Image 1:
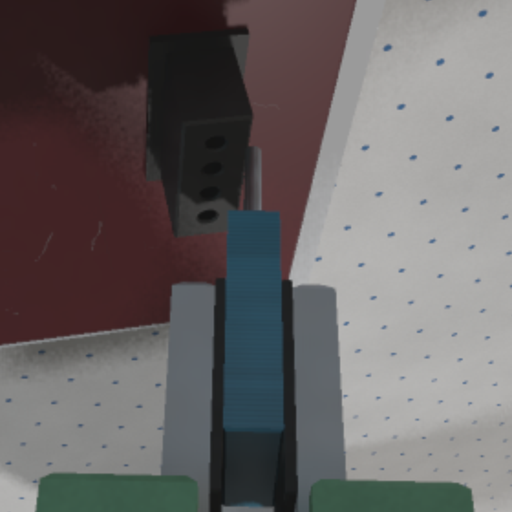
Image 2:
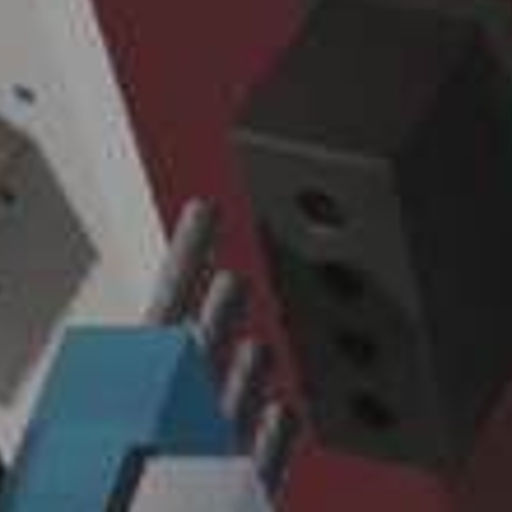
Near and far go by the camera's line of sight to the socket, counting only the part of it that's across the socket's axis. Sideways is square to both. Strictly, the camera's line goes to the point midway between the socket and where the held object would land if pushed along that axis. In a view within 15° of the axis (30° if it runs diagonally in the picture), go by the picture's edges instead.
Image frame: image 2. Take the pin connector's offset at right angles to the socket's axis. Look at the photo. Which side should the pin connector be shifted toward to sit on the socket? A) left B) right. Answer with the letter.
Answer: B
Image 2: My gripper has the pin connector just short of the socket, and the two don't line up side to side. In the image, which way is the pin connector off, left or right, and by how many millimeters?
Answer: Left, 4.3 mm
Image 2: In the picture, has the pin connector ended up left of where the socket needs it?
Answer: Yes
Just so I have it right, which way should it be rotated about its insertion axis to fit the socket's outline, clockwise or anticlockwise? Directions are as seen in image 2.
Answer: Clockwise
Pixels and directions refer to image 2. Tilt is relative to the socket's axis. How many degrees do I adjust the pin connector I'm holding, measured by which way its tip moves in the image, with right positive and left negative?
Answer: 11°
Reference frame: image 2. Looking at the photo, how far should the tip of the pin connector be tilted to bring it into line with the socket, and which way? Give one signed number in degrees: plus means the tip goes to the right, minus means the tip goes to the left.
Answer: 11°
